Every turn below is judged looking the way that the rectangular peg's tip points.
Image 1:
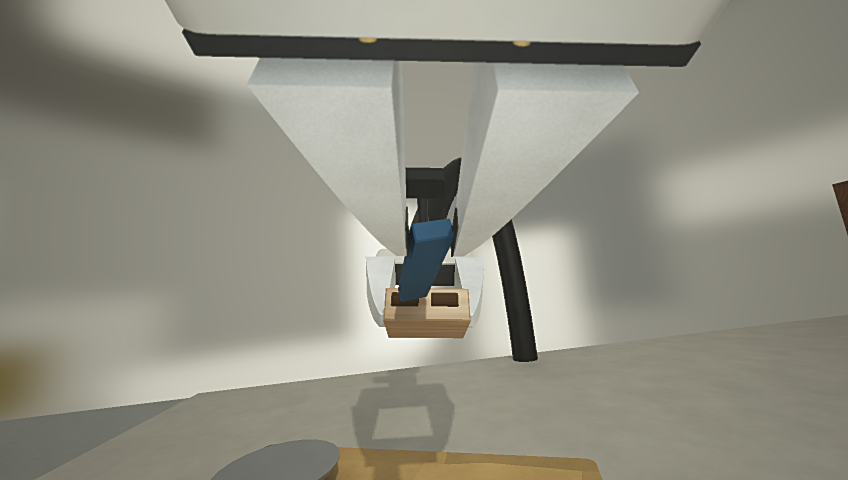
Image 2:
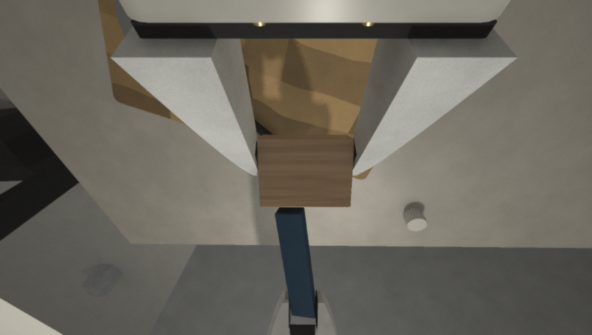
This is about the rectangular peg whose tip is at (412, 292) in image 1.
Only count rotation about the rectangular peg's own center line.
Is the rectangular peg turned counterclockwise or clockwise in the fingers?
counterclockwise
